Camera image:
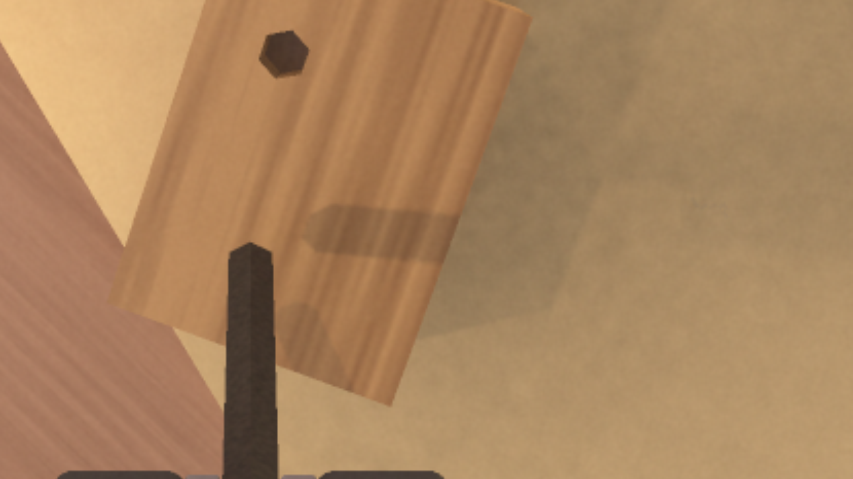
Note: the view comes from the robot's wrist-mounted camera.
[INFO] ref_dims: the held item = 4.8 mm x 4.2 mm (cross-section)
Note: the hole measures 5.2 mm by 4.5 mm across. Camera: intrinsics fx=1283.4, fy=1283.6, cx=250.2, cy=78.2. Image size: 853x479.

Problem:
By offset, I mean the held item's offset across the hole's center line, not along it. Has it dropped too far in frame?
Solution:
Yes
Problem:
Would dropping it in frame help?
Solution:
No
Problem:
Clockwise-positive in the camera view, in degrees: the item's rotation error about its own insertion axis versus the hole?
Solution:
-17°
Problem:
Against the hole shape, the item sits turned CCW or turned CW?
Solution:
CCW
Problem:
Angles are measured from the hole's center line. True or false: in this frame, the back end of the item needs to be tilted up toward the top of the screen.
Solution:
True
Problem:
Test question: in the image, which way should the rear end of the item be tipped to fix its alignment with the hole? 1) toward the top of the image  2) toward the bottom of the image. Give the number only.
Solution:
1
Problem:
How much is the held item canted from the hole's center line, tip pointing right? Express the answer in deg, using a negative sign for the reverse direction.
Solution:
-7
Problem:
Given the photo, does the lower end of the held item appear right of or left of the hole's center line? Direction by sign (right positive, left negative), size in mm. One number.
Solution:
-2.5
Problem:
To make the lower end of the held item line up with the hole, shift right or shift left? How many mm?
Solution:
right, 2.5 mm
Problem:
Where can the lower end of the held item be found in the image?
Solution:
(250, 261)
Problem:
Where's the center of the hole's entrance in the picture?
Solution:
(283, 54)
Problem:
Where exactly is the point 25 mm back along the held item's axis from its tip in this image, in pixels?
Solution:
(250, 435)
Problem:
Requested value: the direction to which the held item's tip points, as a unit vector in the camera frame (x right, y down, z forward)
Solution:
[0.00, -0.42, 0.91]
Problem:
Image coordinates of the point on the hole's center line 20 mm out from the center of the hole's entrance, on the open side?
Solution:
(261, 75)
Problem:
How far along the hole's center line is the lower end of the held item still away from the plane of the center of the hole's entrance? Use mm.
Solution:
Can't tell exactly when looking along the axis: probably 2 to 16 mm. A look from the side would settle it.
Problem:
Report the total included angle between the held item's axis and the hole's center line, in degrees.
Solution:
20°
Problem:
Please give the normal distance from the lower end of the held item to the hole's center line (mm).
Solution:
19.6 mm
